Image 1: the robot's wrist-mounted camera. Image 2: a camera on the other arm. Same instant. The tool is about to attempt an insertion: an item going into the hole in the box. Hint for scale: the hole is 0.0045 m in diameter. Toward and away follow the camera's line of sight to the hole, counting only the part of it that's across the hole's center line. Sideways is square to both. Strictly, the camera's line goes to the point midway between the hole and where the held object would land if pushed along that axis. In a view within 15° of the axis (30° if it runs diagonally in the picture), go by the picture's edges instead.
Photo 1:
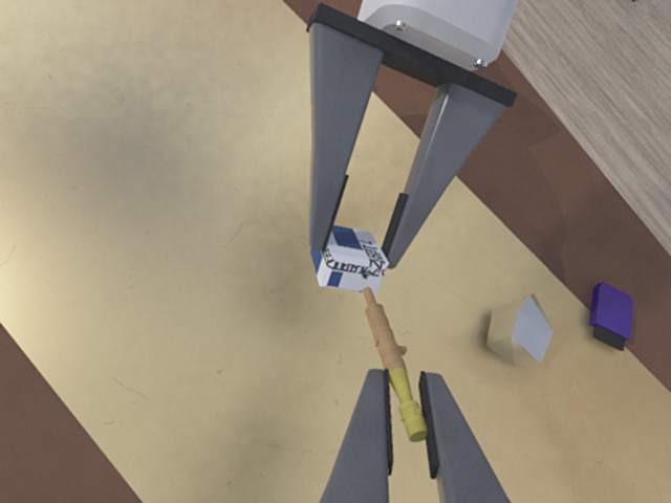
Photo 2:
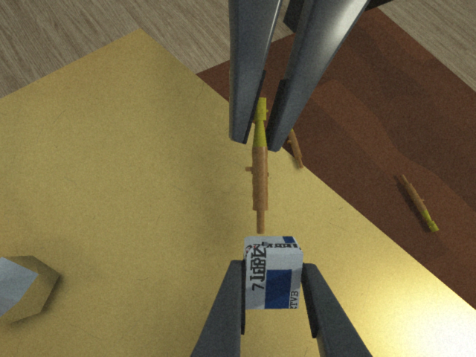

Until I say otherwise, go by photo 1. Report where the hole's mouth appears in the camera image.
[366, 274]

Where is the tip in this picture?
[366, 290]

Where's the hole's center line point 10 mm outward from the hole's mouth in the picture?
[373, 288]

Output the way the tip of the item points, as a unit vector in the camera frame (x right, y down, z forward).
[-0.18, -0.60, 0.78]

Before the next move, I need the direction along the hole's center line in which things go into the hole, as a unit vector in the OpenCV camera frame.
[-0.19, -0.49, 0.85]

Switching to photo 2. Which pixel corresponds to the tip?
[260, 232]

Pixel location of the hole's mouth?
[264, 243]

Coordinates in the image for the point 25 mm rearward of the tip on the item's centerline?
[260, 182]

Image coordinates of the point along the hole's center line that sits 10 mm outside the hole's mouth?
[265, 224]

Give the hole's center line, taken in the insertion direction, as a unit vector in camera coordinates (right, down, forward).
[-0.02, 0.97, 0.26]

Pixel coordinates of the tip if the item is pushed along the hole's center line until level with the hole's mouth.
[260, 238]

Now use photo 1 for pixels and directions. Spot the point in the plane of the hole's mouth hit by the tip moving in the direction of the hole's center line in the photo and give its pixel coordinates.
[365, 286]

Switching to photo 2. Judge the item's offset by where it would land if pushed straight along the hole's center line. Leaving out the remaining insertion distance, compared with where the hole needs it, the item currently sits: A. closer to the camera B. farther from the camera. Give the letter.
B

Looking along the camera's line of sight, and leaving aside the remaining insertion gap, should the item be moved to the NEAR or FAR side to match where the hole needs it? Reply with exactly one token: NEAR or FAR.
NEAR

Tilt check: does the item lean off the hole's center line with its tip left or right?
Right

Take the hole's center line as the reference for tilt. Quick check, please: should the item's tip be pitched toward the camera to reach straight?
No

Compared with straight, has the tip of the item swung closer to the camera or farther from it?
closer

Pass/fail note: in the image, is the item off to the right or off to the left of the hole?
Off to the left

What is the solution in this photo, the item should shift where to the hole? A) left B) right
B

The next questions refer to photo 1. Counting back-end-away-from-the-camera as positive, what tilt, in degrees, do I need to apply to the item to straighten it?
-7 degrees

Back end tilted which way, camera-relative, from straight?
Away from the camera.

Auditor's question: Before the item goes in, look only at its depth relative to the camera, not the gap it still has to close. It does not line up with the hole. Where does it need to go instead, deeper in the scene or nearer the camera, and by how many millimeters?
Nearer the camera, 5.0 mm

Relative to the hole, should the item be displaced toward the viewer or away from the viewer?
Toward the viewer
